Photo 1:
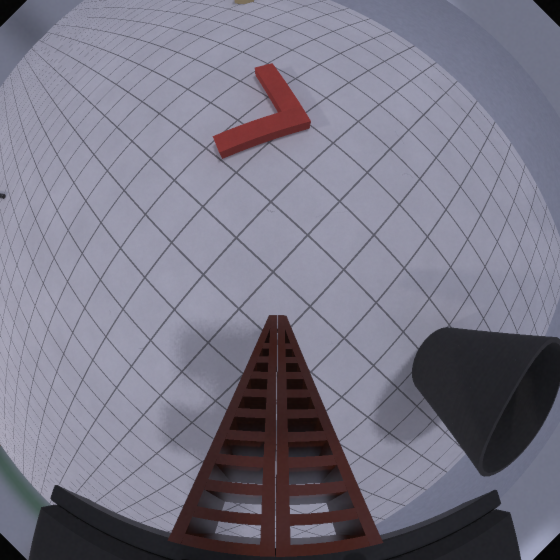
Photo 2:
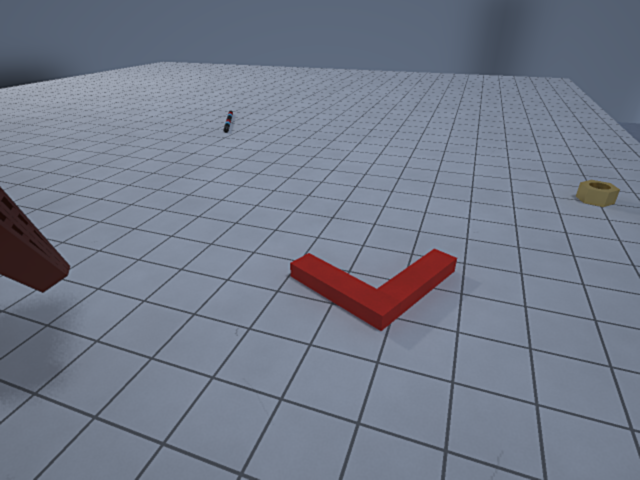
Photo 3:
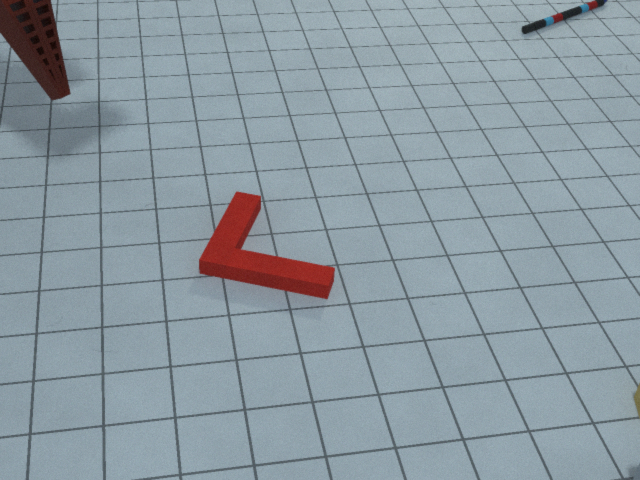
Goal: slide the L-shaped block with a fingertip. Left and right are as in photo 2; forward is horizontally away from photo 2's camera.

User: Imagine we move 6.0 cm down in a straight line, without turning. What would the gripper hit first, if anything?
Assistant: The table
